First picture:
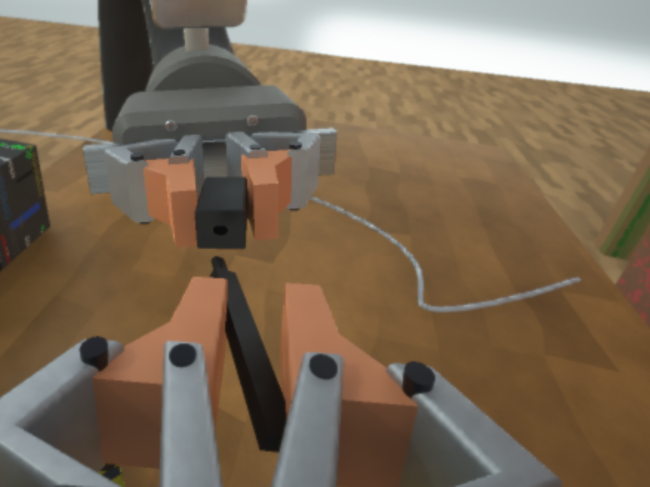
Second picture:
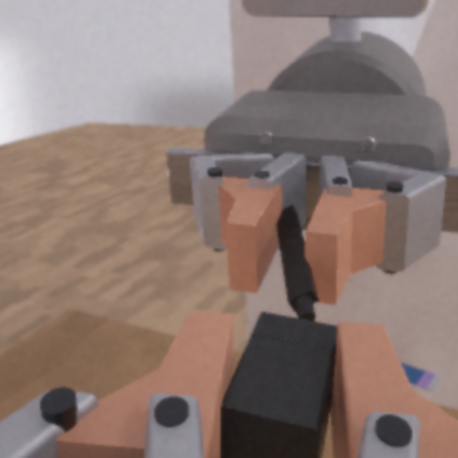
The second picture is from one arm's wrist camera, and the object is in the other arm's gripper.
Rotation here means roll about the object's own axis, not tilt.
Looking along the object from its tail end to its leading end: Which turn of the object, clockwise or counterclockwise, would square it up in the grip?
Counterclockwise
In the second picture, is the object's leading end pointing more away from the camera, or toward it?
Toward
